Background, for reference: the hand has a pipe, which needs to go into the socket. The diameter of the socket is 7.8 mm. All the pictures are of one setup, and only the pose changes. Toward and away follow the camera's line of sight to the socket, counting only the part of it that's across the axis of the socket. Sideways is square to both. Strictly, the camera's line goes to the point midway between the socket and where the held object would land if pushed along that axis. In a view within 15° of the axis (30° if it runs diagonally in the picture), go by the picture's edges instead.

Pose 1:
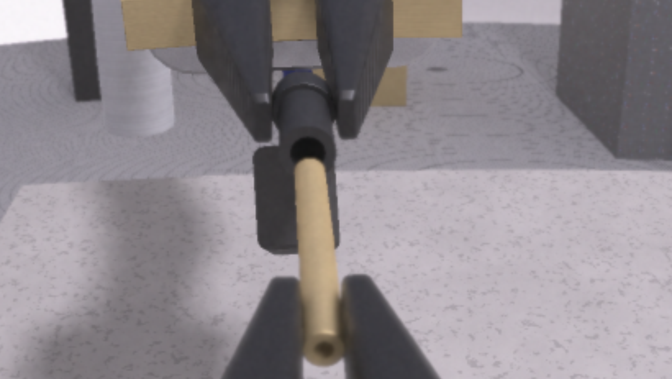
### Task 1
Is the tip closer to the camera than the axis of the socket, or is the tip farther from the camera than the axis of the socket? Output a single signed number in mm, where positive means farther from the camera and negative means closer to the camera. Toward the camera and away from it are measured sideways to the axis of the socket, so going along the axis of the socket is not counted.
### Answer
0
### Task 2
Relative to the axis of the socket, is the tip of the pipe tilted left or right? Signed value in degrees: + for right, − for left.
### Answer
0
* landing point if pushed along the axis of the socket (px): x=307, y=153

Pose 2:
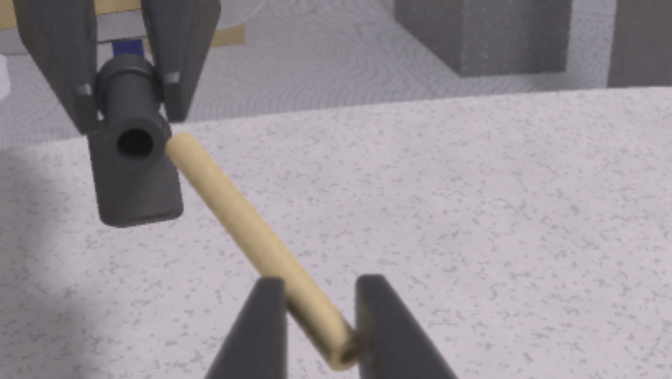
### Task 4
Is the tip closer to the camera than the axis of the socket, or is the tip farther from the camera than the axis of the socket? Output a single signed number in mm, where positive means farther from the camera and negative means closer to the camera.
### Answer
-3
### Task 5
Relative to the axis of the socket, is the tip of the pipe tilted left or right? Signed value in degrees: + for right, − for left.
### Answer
-16
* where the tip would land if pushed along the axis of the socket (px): x=175, y=125

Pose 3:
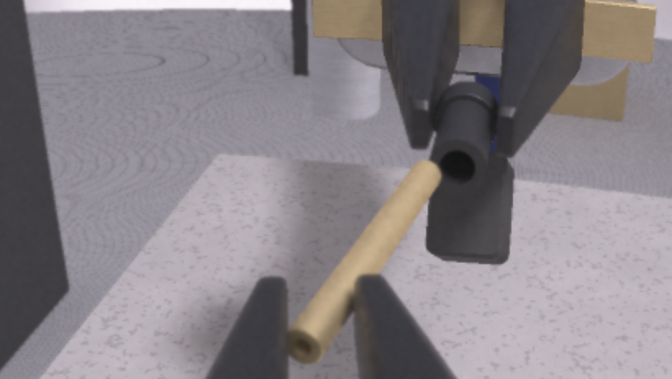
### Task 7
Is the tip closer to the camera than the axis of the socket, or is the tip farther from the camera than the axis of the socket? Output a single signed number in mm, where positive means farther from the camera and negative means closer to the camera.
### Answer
-1
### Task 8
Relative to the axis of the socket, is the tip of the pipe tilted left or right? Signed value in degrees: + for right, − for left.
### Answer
9
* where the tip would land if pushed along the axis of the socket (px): x=431, y=154

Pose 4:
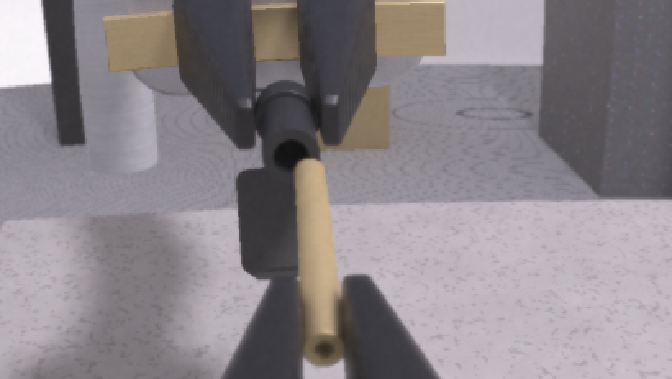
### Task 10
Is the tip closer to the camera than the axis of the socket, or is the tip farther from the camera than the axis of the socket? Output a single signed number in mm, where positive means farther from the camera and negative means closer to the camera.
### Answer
1
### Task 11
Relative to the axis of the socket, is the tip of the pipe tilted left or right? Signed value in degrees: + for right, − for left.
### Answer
2
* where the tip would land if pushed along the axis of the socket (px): x=307, y=160

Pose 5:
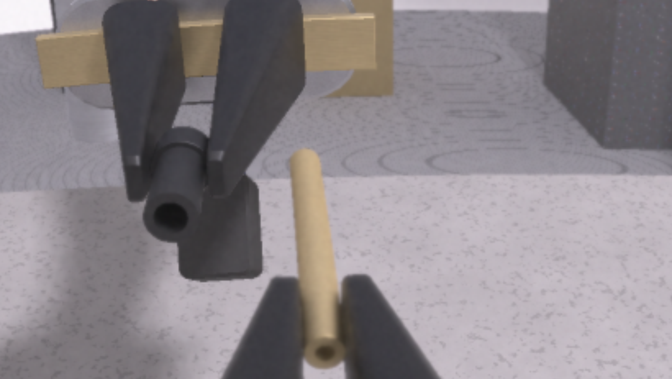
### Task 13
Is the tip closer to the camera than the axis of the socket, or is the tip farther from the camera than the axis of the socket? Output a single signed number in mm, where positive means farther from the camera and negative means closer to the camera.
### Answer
-19
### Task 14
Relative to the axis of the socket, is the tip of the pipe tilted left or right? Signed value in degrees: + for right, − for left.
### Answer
-1
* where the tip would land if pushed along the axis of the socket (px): x=303, y=149

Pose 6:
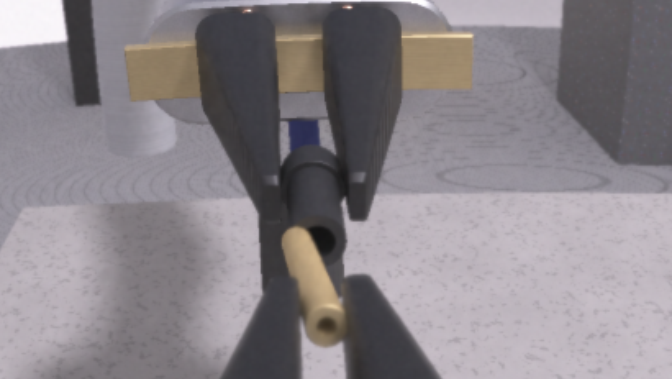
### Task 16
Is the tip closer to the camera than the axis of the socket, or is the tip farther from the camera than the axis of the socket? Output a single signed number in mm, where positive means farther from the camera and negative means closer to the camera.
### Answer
-1
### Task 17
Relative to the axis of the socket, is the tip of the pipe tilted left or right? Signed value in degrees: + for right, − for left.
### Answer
-4
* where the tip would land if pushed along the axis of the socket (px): x=296, y=239

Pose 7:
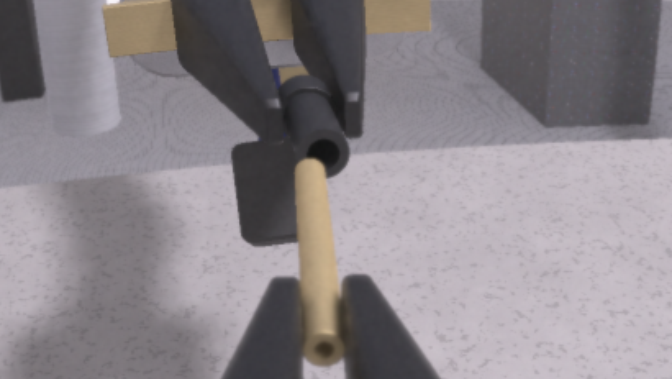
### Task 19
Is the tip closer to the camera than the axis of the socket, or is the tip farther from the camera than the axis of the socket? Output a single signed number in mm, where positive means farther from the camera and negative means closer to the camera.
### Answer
-7
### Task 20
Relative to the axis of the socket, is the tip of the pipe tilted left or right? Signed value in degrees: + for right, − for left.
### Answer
5
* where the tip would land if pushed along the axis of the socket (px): x=296, y=133

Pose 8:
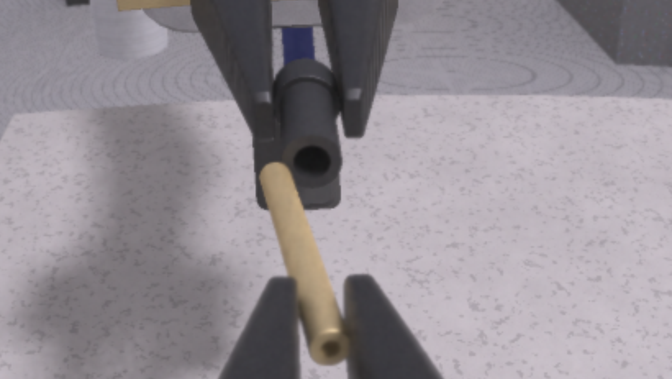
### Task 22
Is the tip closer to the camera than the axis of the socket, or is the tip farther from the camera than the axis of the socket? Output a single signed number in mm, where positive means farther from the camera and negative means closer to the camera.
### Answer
2
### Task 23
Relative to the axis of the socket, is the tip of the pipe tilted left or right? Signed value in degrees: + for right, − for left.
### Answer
-7
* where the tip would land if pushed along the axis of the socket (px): x=274, y=173
